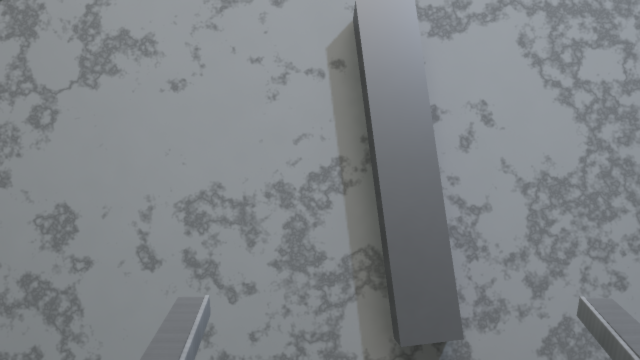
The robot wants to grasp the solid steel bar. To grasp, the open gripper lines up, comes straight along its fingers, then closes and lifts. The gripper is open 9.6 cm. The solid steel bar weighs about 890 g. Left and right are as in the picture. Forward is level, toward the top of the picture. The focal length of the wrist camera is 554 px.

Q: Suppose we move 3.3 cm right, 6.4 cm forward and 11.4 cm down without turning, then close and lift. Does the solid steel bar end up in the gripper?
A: Yes

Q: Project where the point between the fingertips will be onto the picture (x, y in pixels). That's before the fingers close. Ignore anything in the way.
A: (429, 145)
